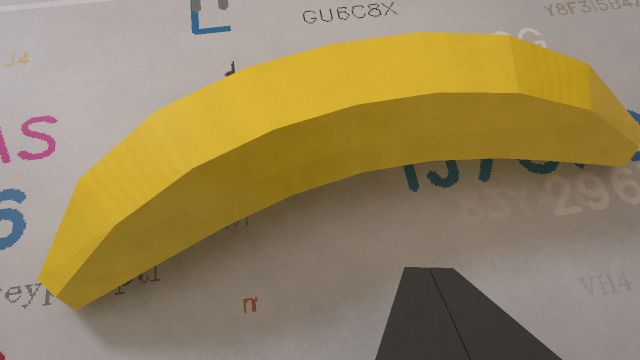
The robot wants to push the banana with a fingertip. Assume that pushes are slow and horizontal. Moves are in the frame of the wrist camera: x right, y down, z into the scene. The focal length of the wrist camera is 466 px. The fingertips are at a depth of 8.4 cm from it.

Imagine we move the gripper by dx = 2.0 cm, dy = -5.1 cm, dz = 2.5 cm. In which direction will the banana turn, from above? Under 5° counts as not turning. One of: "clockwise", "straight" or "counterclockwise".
counterclockwise

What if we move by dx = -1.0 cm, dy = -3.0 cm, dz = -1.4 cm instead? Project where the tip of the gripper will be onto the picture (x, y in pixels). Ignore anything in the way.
(373, 127)

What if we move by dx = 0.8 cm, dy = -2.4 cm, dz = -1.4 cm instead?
(493, 170)
